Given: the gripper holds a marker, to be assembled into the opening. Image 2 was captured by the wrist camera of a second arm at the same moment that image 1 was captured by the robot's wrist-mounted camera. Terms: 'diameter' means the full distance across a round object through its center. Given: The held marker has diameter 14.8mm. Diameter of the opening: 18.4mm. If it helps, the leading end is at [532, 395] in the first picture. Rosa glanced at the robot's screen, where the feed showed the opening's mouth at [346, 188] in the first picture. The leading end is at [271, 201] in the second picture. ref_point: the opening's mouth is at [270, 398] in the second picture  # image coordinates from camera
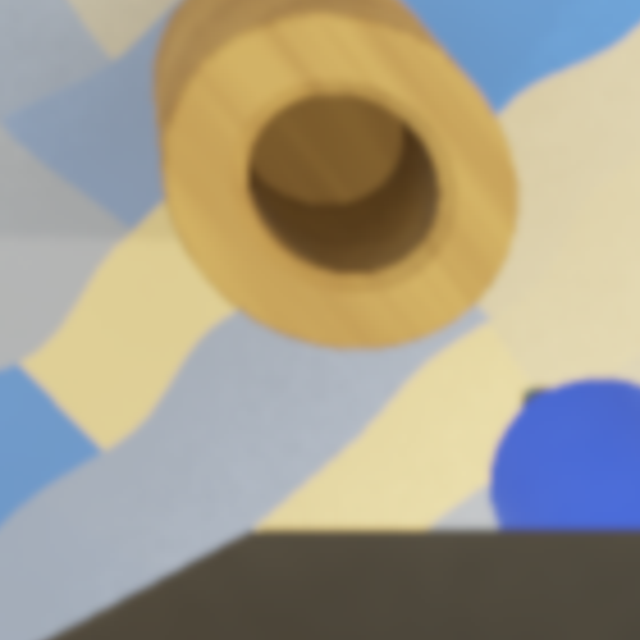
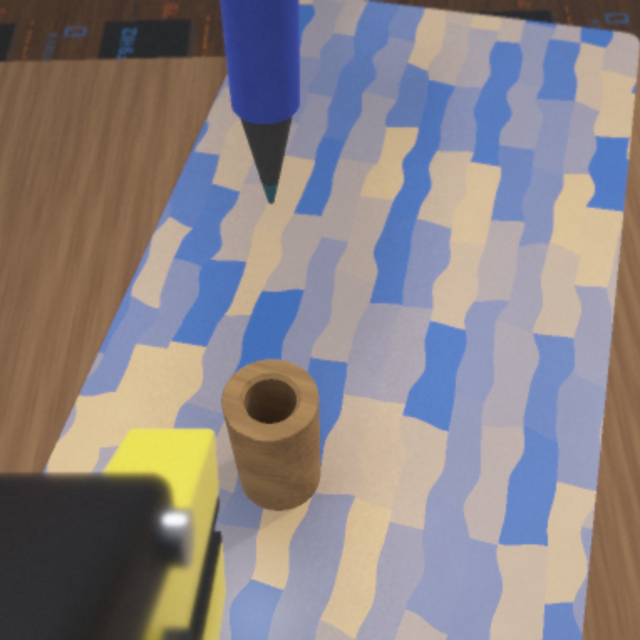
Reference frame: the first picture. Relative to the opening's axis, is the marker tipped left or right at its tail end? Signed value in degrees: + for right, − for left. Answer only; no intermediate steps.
2.5
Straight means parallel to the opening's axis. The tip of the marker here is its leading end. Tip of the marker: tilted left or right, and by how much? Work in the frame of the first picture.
Left by 2.5°
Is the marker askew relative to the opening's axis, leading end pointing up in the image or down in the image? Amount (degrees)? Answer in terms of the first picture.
down, 0.7°
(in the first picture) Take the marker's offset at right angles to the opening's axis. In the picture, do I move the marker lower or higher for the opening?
Move it higher in the picture.
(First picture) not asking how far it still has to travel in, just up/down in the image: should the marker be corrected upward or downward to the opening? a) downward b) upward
b
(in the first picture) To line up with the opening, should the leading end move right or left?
left
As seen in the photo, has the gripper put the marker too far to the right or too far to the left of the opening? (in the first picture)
It has put it too far to the right.
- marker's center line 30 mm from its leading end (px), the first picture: [618, 503]
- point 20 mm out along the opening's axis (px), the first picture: [363, 227]
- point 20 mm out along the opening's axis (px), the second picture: [265, 363]
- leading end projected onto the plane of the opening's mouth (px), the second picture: [288, 389]
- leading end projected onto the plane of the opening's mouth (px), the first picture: [420, 197]
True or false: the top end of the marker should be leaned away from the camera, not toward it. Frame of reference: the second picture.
False
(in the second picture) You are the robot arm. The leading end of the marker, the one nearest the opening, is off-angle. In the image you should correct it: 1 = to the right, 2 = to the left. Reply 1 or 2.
1
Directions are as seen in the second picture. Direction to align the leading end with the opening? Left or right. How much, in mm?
left, 6.5 mm
